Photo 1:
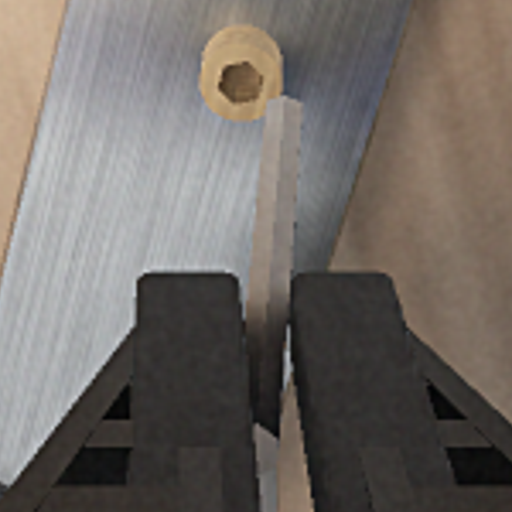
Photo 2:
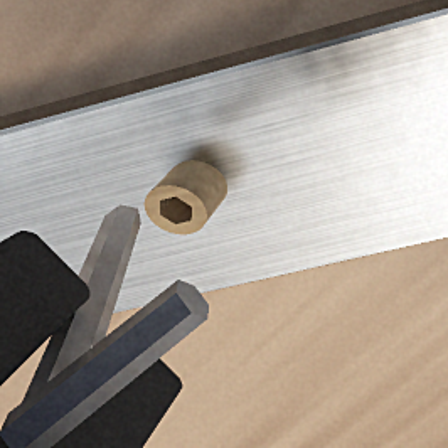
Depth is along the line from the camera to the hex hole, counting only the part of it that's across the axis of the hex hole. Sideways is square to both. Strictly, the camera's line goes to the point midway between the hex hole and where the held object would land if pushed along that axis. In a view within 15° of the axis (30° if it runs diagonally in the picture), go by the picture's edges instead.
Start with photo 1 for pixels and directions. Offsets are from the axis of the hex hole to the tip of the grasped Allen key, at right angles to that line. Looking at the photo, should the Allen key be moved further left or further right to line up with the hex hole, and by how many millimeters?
Further left, 3.9 mm

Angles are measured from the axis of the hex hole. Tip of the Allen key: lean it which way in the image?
Left

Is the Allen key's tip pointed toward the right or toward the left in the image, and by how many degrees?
Toward the right, 4°

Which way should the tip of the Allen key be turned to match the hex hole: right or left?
Left

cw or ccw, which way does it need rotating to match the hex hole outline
cw

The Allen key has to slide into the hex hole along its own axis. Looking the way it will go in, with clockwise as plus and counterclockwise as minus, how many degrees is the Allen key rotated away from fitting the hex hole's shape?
-14°

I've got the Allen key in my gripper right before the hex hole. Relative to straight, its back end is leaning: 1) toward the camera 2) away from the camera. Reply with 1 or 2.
2
